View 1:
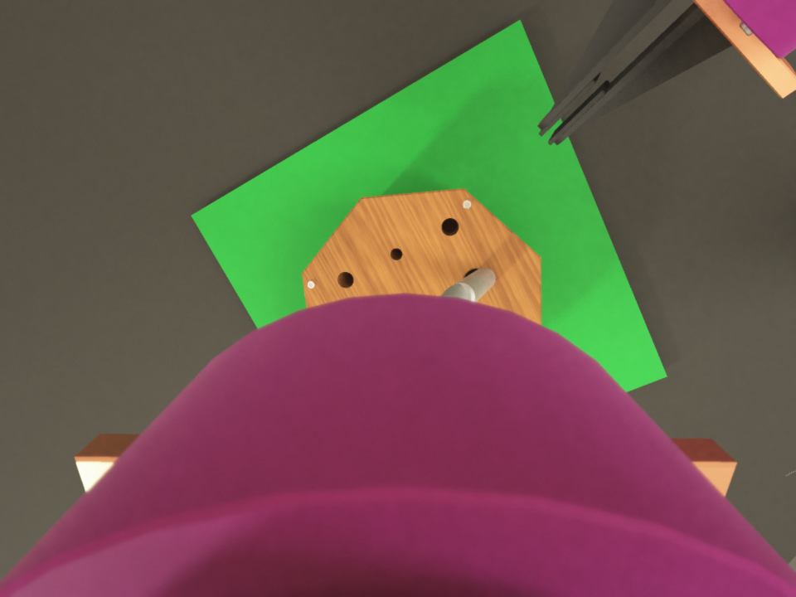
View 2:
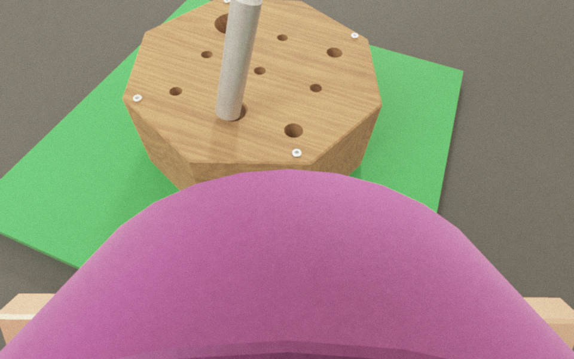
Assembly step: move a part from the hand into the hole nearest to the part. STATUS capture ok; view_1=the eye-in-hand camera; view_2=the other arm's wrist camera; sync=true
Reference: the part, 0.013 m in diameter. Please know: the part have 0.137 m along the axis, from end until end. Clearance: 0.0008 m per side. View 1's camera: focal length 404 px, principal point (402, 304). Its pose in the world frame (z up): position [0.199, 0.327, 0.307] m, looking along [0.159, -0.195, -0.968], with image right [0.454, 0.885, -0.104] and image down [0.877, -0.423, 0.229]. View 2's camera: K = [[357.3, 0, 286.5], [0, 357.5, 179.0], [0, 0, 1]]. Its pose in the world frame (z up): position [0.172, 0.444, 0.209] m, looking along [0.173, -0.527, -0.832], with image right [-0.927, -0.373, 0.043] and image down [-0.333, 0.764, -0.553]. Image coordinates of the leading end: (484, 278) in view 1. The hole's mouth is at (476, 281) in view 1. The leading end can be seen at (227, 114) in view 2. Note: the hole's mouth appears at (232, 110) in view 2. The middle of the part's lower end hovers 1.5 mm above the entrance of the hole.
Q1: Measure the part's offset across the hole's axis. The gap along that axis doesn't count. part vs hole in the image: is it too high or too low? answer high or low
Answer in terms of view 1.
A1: high
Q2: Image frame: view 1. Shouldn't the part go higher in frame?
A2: No
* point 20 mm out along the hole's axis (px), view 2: (229, 81)
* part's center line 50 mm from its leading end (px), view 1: (465, 292)
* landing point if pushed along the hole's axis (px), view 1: (484, 277)
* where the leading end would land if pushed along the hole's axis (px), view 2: (227, 116)
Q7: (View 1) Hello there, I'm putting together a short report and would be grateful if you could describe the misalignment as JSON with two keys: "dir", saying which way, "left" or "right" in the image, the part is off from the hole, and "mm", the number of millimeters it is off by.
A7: {"dir": "right", "mm": 5}
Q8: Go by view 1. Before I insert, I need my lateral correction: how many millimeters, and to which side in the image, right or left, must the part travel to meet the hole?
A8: 5 mm, left
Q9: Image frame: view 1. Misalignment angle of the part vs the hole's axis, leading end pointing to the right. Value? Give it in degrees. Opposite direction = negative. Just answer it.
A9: 15.4
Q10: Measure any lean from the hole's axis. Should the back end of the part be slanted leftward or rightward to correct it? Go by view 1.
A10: It should be slanted rightward.
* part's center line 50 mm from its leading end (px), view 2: (242, 22)
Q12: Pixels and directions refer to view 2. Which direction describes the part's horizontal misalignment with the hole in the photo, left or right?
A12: Left
